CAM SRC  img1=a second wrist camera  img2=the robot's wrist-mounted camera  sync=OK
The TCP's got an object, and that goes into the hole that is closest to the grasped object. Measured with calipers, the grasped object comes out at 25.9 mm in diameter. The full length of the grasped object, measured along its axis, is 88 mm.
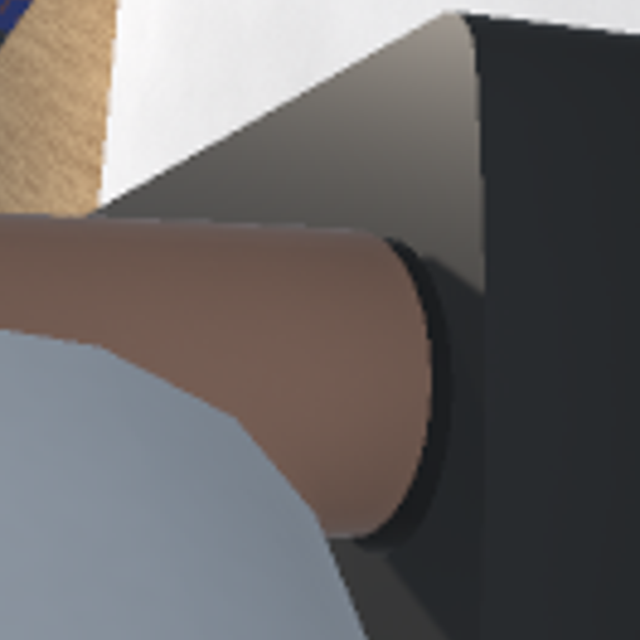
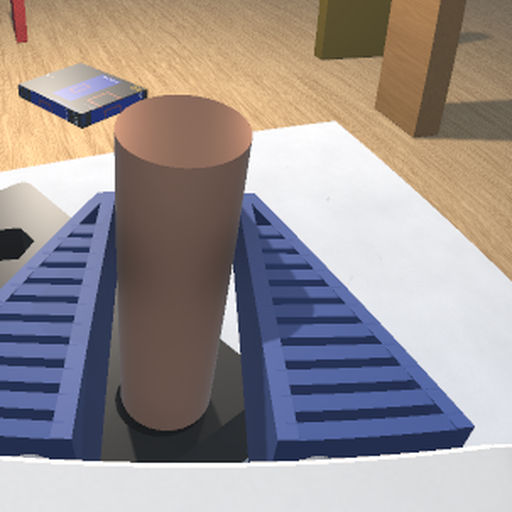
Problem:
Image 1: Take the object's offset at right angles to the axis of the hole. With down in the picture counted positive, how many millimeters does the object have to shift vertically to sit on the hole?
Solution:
1.0 mm
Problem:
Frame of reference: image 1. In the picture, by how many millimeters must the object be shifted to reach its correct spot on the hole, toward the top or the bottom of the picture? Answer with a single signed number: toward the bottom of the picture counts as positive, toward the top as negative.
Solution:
+1.0 mm
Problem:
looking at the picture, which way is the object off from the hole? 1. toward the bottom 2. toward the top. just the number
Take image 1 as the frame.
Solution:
2
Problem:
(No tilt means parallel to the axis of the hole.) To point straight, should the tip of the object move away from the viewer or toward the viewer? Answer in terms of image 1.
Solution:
toward
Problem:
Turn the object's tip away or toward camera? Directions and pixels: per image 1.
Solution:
toward
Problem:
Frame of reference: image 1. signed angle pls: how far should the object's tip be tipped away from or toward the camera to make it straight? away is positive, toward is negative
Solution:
-6°
